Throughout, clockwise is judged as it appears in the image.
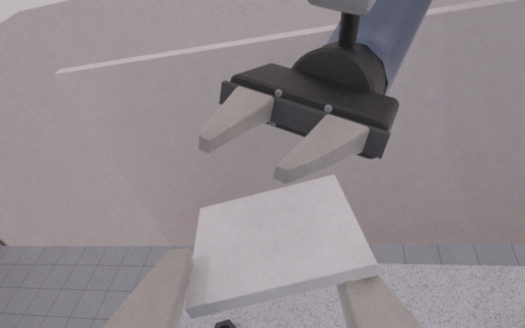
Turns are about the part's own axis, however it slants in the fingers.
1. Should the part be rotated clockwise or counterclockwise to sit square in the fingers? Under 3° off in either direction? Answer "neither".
clockwise

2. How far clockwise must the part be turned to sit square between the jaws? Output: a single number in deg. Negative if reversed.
14.4
